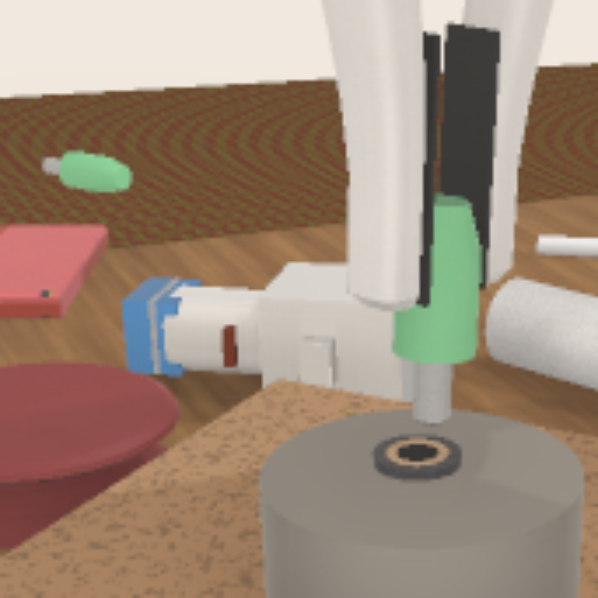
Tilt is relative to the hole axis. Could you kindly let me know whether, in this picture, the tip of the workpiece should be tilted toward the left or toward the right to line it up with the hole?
The tip should be tilted toward the right.

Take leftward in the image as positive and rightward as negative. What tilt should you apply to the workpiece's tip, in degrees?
-2°

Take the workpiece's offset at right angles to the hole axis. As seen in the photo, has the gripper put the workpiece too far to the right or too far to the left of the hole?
It has put it too far to the right.

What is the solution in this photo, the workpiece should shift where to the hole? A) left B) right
A
